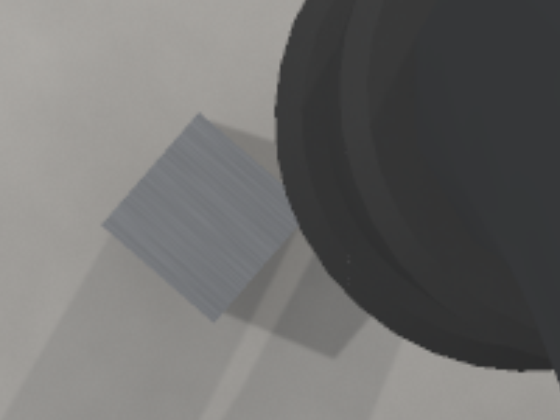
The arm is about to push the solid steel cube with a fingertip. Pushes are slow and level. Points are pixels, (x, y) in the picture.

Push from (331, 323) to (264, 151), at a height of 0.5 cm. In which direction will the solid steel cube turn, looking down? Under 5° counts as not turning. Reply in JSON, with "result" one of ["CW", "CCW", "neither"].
{"result": "CCW"}
